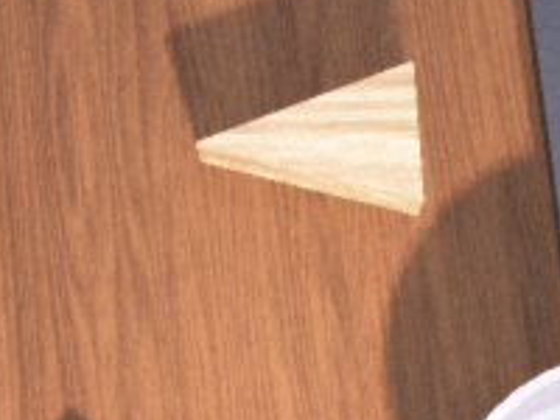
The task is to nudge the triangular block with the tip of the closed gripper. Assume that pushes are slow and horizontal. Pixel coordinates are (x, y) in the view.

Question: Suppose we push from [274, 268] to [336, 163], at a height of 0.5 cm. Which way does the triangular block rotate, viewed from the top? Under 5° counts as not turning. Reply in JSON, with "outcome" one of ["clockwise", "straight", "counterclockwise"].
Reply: {"outcome": "straight"}
